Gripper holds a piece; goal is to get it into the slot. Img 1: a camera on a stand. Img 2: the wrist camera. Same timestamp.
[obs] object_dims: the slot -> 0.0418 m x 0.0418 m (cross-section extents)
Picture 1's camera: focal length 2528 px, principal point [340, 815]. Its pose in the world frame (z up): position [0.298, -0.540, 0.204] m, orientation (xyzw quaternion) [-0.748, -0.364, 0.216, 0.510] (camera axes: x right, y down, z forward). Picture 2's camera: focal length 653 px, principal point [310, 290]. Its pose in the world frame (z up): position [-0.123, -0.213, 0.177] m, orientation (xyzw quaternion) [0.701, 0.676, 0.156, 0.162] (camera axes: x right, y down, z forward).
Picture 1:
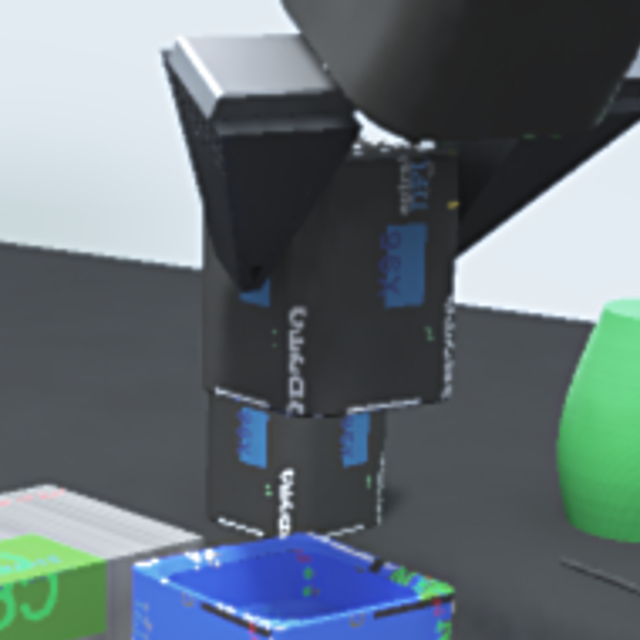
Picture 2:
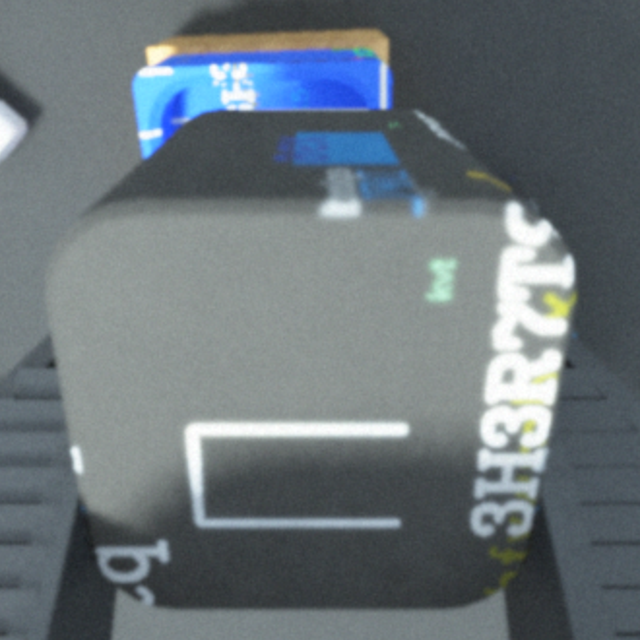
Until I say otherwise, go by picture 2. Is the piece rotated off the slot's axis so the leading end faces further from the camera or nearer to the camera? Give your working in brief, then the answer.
If it were straight, the piece would be seen about 22° from end-on
It's seen about 19° from end-on
Its tail end leans 22 - 19 = 3° nearer to the camera, so its leading end points further from the camera
=> Further
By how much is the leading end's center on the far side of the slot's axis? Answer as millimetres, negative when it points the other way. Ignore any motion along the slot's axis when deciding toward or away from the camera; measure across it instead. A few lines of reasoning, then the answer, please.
Picture 2: leading end at [310, 246], slot at [269, 190]
Picture 1: leading end at [325, 393], slot at [293, 578]
Let g be the gap along the axis, d the offset away from picture 2's camera, and s the offset to the right in picture 2
s ≈ 8.0 mm
In picture 2 it looks 7.0 mm out along the axis: 0.3 g + 0.95 d - 0.09 s = 7.0
In picture 1 it looks 37.4 mm out along the axis: 0.95 g - 0.26 d + 0.16 s = 37.4
Solving: g = 37.0 mm, d = -3.6 mm
=> -3.6
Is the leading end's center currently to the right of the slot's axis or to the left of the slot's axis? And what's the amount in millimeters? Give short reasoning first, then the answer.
Leading end at [310, 246], slot at [269, 190]
Gap along the axis ≈ 36.9 mm
Pushed straight in, it lands at [310, 177]
Its miss has a component of 39.5 px to the right
Scale that way ≈ 4.94 px/mm
Offset = 39.5 / 4.94 = 8.0 mm
=> 8.0 mm right
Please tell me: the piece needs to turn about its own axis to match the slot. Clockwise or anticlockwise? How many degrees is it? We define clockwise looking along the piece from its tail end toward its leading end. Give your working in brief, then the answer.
Across its leading end, its midline runs from [181, 246] to [439, 246]
Matched to the slot, that would run from [181, 250] to [439, 241]
So it's rolled about 2° clockwise
=> 2° anticlockwise
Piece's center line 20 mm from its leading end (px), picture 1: [327, 293]
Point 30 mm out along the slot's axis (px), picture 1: [299, 434]
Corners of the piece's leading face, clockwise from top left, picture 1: [191, 387], [342, 368], [461, 399], [307, 421]
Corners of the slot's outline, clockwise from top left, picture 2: [152, 87], [372, 79], [371, 279], [179, 286]
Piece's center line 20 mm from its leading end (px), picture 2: [310, 300]
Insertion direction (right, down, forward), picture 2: [0.00, -0.44, 0.90]
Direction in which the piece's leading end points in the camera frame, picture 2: [0.00, -0.40, 0.92]
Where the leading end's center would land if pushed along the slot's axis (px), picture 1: [317, 568]
